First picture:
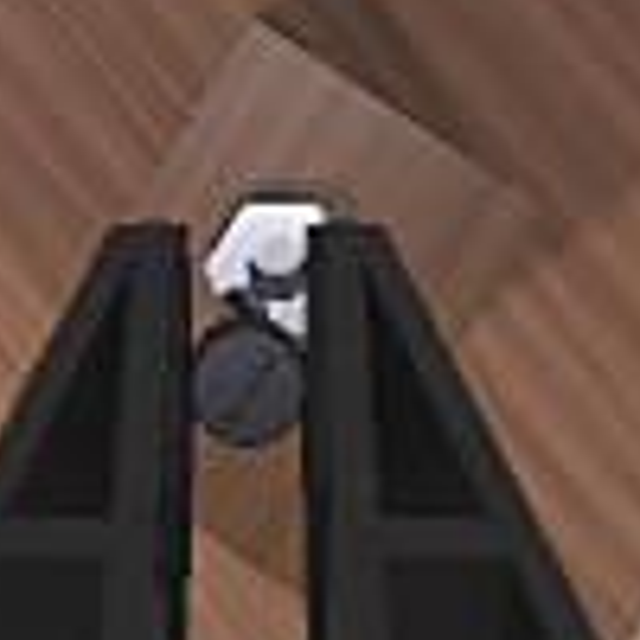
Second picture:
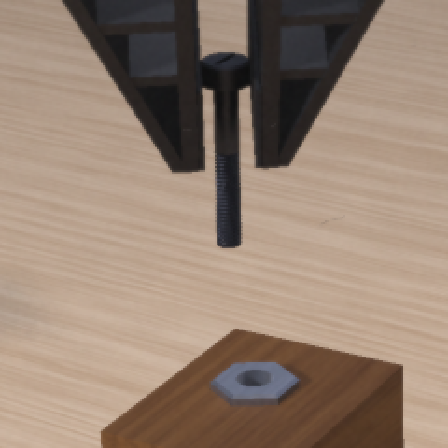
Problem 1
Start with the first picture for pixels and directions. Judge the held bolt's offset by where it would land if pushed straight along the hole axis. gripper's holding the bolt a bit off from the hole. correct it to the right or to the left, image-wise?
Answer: to the right
